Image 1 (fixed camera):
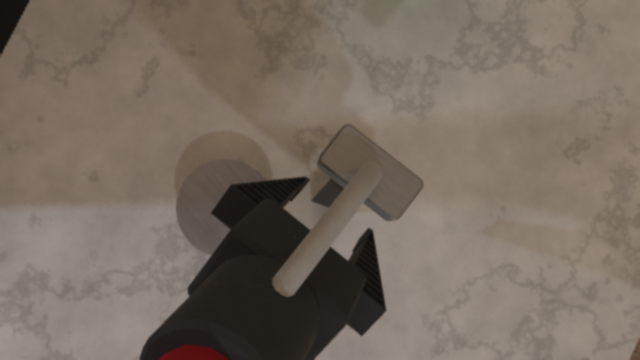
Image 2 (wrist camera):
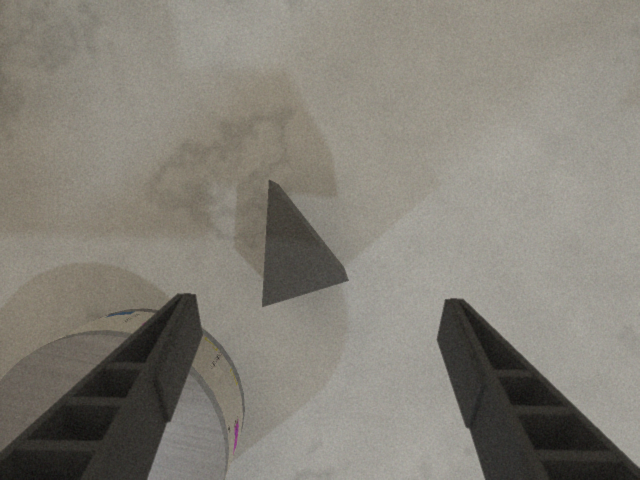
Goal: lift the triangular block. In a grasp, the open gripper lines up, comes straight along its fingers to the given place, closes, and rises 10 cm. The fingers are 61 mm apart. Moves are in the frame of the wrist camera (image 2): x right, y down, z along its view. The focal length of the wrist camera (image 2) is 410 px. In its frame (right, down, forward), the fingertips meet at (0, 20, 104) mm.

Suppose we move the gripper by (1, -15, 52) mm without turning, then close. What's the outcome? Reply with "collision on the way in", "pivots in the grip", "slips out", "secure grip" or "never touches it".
secure grip
